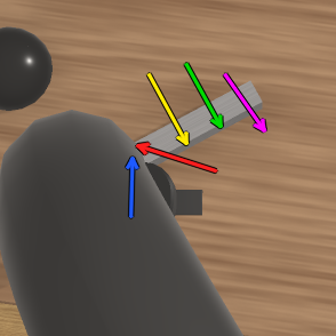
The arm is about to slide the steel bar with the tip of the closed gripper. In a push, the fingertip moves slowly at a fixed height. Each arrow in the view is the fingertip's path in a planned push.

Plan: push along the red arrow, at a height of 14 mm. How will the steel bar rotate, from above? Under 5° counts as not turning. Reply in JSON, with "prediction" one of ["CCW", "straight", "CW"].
{"prediction": "CW"}
